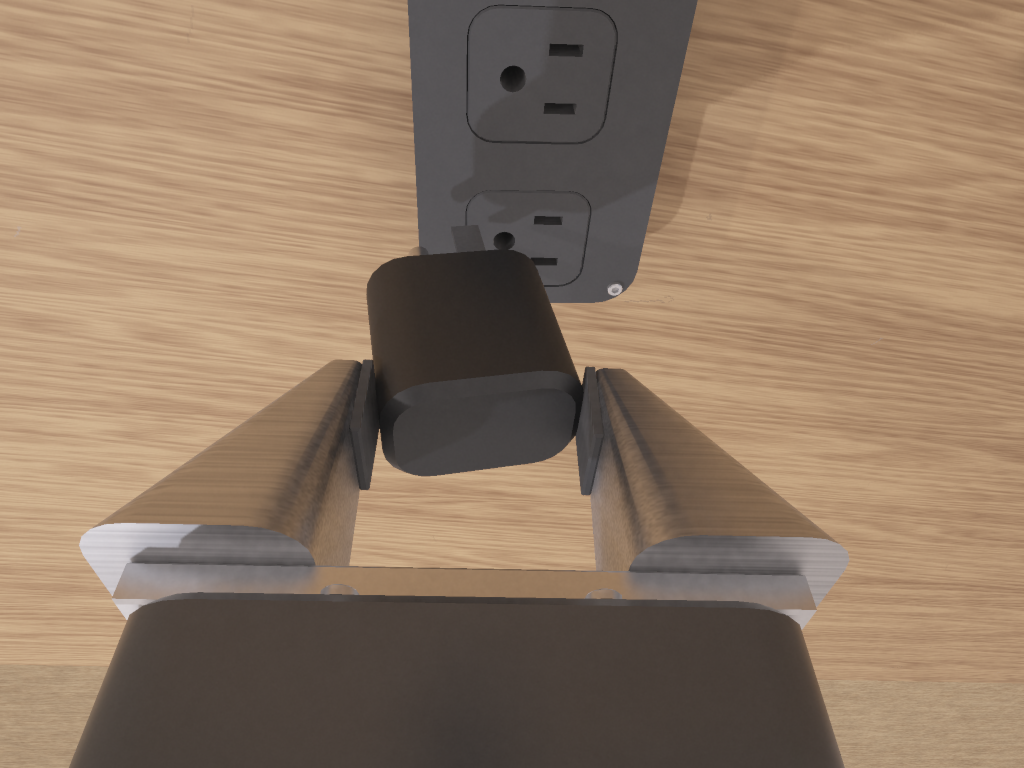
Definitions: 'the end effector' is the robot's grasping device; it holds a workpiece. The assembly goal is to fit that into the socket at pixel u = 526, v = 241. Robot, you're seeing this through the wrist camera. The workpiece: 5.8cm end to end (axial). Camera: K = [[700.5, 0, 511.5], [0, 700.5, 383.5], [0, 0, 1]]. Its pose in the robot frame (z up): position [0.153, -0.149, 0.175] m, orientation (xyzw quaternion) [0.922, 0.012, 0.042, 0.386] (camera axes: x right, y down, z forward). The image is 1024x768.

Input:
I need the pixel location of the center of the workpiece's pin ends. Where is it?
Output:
(442, 251)
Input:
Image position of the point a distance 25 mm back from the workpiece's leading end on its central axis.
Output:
(458, 319)
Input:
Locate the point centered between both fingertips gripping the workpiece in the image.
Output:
(479, 394)
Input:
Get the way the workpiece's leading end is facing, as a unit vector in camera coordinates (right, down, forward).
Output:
[-0.20, -0.71, 0.68]
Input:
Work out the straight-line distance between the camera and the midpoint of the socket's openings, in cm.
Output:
18.7 cm
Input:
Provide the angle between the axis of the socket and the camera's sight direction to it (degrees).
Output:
34
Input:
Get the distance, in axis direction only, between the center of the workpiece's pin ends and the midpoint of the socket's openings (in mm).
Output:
13.7
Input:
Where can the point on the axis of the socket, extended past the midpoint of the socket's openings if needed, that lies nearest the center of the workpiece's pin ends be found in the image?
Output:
(531, 272)
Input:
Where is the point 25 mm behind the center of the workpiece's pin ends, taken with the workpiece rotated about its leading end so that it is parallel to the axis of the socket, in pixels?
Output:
(442, 319)
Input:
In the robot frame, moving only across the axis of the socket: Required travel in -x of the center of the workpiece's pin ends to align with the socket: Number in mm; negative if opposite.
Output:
-21.7
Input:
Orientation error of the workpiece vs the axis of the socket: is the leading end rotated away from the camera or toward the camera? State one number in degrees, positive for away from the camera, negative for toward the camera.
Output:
-1
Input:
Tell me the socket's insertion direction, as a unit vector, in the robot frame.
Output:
[0.00, 0.00, -1.00]
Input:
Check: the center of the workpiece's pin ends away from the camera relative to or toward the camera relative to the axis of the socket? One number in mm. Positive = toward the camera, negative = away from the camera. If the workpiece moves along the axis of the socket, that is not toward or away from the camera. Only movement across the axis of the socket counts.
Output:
8.0
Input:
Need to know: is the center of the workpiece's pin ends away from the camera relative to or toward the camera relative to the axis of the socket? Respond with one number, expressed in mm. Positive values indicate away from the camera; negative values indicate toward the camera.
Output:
-8.0
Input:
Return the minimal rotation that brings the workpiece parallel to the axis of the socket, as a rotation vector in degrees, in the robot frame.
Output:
[0, -8, 0]
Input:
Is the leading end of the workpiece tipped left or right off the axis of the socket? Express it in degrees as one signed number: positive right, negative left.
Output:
-8
